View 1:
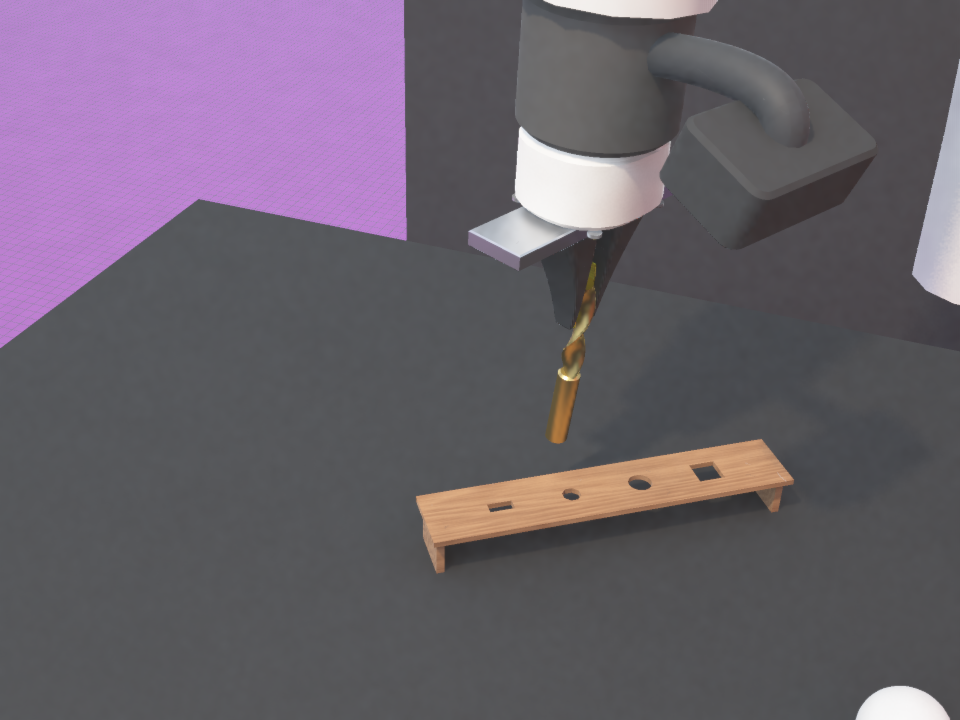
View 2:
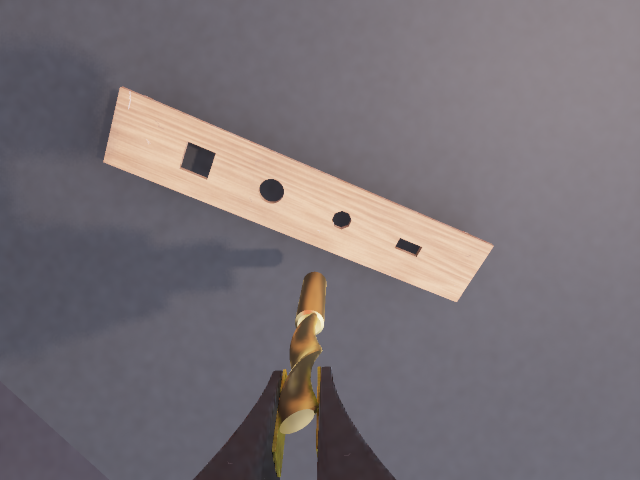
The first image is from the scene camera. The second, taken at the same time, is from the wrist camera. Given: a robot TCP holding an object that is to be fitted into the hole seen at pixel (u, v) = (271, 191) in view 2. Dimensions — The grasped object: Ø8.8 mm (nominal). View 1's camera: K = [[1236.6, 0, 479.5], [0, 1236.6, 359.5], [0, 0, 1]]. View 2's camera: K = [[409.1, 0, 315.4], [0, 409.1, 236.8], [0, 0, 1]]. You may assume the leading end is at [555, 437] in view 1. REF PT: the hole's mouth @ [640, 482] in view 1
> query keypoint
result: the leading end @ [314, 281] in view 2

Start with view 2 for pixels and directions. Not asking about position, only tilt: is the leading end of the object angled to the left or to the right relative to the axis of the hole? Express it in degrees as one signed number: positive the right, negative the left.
3
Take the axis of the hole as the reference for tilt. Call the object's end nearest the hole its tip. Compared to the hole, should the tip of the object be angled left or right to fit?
Left.
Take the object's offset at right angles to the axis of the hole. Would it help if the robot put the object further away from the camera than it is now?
No
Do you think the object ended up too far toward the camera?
No
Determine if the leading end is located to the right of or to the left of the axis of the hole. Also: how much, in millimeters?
21.5 mm right
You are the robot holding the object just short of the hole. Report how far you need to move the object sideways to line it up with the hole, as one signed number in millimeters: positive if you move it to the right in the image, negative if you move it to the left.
-21.5 mm
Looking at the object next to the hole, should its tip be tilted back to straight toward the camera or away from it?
Its tip should be tilted back toward the camera.
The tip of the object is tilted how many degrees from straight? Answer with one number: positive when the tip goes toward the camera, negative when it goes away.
-6°
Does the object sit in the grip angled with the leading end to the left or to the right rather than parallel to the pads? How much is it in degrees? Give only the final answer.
1° right
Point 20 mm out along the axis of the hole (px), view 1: [645, 441]
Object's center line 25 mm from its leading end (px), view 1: [566, 388]
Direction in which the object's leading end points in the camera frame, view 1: [-0.12, 0.79, 0.60]
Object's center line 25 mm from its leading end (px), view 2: [310, 312]
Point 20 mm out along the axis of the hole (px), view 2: [264, 209]
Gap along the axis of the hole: 10.3 mm
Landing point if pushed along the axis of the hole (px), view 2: [315, 269]
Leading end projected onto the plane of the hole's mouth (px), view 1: [554, 458]
